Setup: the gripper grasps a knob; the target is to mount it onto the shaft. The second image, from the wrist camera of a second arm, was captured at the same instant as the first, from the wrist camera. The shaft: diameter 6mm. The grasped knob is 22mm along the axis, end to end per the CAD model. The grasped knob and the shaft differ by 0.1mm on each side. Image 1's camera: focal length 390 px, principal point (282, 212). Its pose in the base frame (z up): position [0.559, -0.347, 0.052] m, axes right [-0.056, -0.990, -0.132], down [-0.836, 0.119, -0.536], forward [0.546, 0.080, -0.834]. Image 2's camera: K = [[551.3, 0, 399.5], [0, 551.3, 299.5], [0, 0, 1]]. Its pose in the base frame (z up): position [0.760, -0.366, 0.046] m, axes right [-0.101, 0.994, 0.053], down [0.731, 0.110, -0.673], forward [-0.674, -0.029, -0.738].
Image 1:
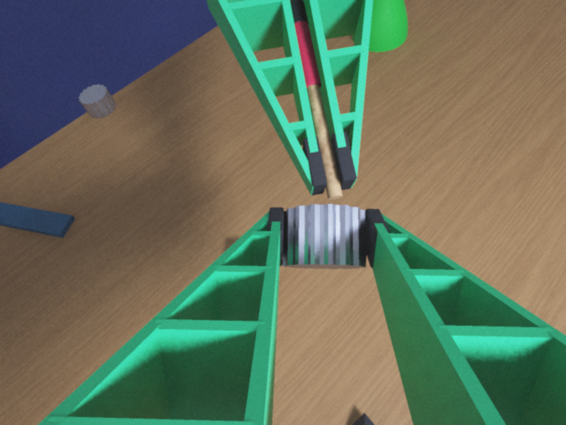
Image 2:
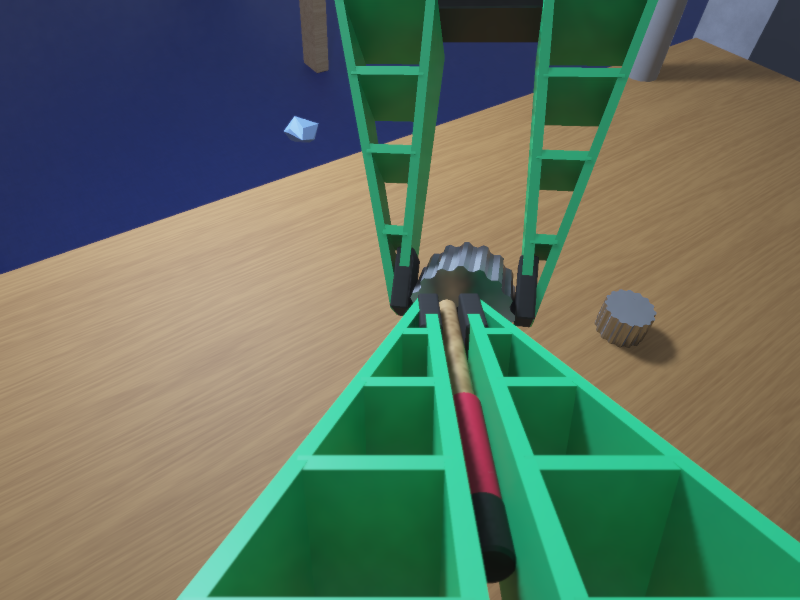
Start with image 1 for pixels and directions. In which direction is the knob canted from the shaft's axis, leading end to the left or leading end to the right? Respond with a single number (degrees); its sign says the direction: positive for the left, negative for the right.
-11

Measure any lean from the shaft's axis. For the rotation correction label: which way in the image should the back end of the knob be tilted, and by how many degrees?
Right, 11°

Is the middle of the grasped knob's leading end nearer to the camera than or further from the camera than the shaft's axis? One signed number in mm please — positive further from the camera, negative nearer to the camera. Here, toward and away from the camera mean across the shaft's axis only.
4

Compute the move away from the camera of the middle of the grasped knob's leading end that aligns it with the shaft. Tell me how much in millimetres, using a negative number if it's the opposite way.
-4

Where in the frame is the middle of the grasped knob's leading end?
(324, 212)

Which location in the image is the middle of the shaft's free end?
(335, 197)

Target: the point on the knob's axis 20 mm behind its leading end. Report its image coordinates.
(324, 261)

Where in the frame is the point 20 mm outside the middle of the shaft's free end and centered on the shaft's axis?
(345, 246)

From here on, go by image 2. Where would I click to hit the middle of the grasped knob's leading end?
(460, 315)

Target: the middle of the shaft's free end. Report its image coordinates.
(446, 308)

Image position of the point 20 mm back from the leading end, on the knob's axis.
(466, 290)

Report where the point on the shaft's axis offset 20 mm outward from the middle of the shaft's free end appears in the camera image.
(441, 281)

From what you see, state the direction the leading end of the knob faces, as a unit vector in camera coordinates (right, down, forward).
[-0.19, 0.42, -0.89]

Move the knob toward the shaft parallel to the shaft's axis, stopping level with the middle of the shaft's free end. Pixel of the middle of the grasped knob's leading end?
(462, 322)

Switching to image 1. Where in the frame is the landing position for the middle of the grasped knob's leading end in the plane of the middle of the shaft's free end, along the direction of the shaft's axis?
(322, 202)
